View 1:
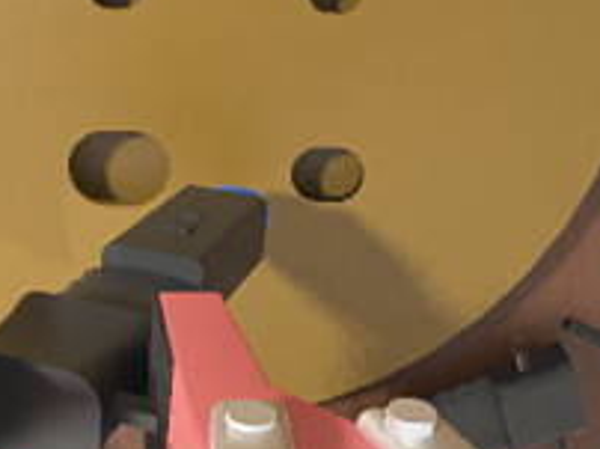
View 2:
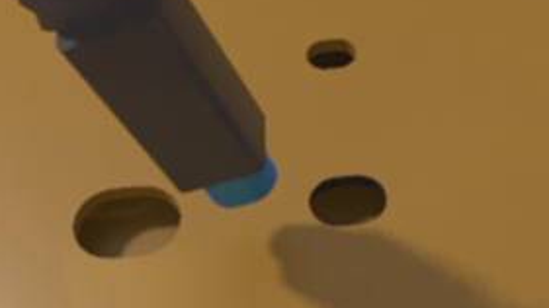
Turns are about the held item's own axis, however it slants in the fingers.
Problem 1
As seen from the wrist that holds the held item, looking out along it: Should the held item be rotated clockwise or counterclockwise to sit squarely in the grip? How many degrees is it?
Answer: 0°
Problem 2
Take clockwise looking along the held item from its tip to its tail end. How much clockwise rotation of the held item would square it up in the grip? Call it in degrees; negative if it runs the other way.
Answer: 0
